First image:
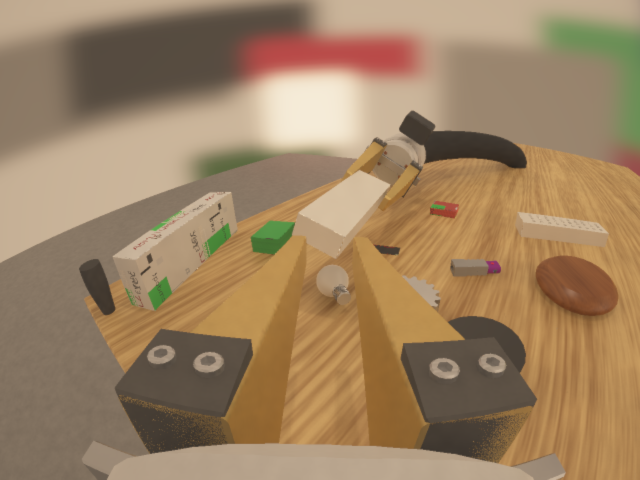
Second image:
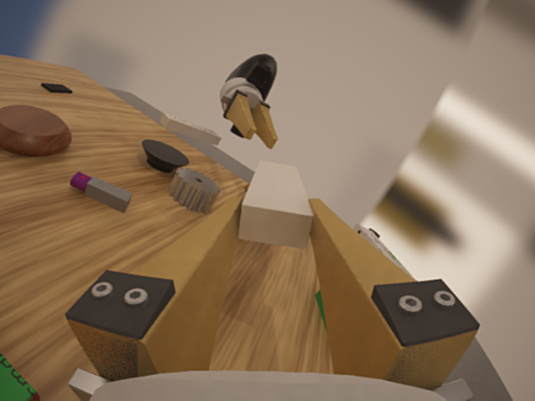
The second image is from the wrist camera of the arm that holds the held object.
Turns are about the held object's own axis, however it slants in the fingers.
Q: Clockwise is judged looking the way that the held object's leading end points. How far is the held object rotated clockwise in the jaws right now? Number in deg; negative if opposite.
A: 8
